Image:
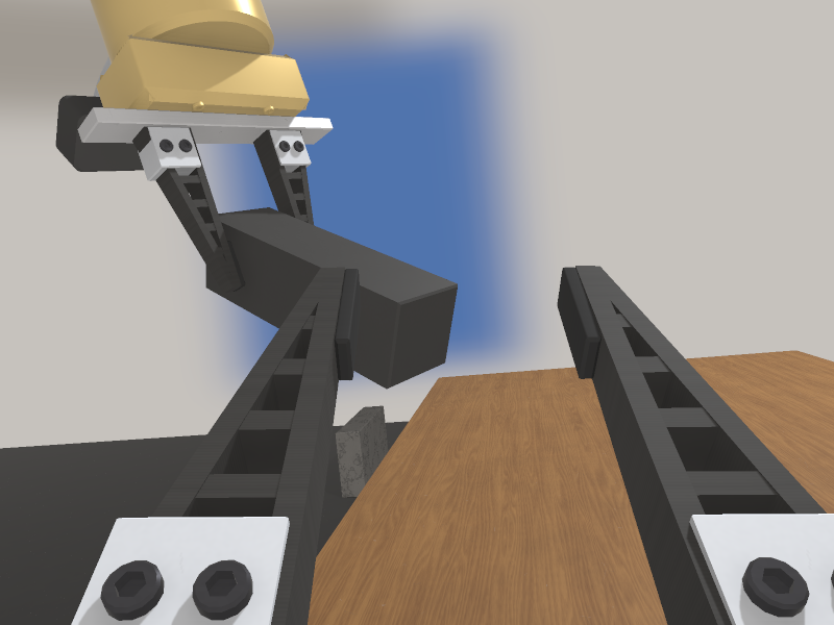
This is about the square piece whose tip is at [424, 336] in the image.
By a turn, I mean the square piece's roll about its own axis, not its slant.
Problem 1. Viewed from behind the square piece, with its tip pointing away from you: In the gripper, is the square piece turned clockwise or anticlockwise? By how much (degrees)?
Clockwise, 2.1°
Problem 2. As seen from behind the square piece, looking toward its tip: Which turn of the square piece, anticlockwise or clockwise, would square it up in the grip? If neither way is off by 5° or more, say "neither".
neither
